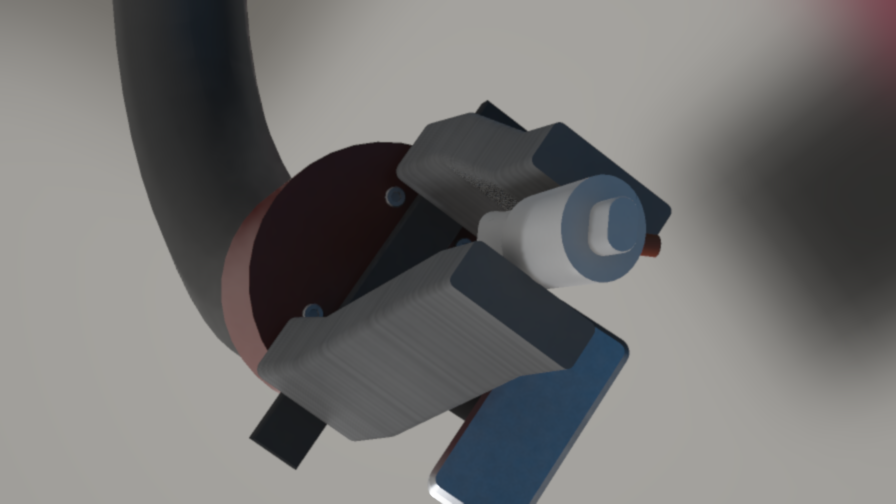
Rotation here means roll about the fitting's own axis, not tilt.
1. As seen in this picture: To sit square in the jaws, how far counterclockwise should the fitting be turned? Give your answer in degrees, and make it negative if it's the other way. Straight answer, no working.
-30

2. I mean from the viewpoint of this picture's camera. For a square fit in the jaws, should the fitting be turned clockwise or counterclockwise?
Clockwise

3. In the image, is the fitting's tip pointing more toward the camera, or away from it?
Toward

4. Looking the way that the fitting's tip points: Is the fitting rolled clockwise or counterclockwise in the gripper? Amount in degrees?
Clockwise, 30 degrees

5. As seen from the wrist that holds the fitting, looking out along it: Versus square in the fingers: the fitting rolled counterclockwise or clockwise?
Clockwise
